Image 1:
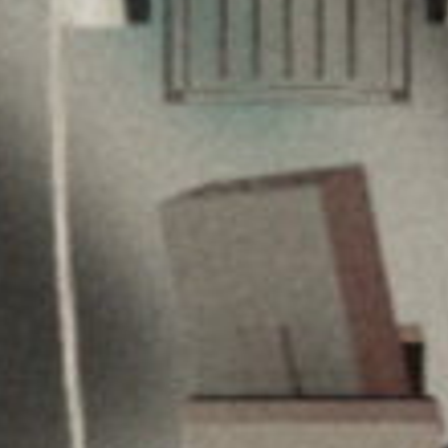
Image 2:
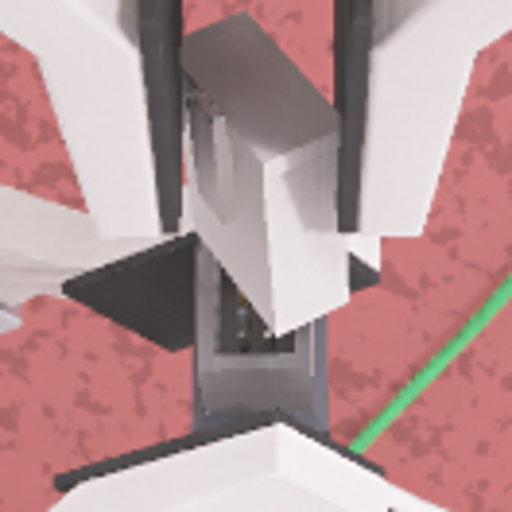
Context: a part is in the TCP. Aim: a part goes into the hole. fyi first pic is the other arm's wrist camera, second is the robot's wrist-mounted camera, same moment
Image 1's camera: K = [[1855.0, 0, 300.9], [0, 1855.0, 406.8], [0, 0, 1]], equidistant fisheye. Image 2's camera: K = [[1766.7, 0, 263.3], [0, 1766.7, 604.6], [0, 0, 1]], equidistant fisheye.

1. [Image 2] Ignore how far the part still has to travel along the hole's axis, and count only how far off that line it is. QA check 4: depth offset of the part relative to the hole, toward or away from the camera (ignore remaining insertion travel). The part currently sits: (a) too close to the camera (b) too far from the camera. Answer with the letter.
a
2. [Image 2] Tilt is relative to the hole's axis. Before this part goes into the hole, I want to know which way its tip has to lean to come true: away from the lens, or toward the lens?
Away from the lens
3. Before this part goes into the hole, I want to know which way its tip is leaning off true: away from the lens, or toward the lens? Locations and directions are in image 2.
Toward the lens
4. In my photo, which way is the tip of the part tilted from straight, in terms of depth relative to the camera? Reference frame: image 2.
Toward the camera
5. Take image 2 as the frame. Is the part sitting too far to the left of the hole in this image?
No
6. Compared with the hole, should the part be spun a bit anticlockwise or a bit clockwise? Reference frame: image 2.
clockwise
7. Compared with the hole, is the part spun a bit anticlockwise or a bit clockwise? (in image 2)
anticlockwise
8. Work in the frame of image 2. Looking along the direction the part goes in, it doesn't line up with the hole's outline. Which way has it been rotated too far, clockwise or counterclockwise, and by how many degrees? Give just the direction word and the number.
counterclockwise 30
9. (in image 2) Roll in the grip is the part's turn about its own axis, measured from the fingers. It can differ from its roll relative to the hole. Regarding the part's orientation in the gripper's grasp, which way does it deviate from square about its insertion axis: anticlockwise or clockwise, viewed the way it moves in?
Anticlockwise
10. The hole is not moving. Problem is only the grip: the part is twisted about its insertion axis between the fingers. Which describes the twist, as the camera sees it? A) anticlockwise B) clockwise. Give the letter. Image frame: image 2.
A
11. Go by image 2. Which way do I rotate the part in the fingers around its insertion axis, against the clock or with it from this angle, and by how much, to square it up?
With the clock, 30°
